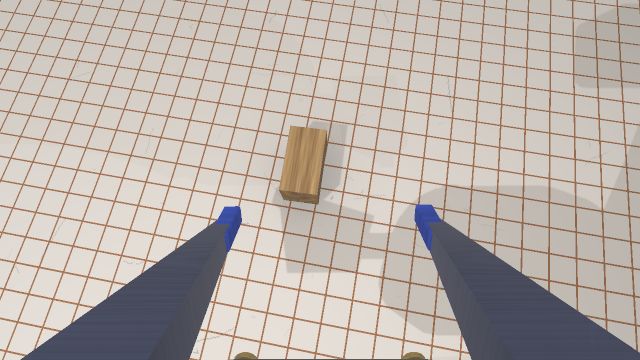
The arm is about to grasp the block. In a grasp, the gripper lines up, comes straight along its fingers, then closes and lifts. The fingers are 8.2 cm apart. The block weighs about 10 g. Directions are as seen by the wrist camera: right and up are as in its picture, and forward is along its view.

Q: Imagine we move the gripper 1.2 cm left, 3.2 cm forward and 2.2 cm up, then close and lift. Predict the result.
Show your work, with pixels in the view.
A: Open fingertips: (232, 170) and (378, 168)
Their height above the table: 1.2 cm
Way in: clear.
The fingers overlap it by 1.6 cm from their tips.
Width at the pads: 2.1 cm
Once gripped, the pads press on it head-on.
Weight: about 10 g
Center of mass: (304, 166)
The pads can hold that.
Answer: It's held firmly, and lifts cleanly.
